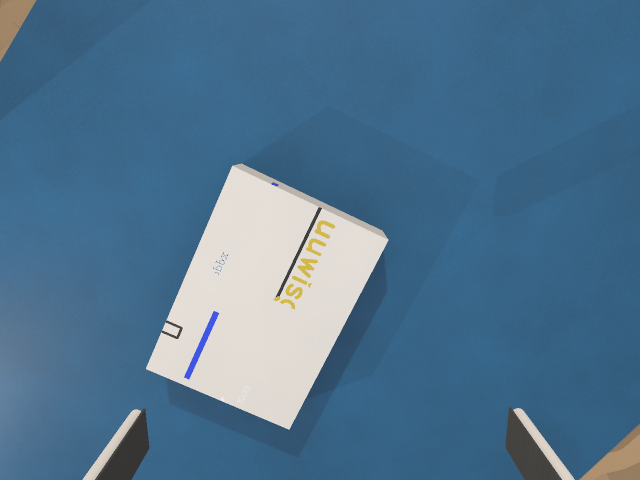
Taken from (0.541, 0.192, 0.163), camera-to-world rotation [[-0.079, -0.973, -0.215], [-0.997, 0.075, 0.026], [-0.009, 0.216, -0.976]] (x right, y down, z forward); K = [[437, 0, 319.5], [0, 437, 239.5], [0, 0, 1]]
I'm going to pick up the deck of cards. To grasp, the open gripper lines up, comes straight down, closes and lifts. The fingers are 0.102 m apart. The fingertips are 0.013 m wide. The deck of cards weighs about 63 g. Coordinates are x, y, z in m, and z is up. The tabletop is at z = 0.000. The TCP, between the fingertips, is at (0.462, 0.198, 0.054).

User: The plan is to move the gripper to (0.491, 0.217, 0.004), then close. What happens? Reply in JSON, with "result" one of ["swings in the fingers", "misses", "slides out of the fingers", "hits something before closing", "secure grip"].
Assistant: {"result": "secure grip"}
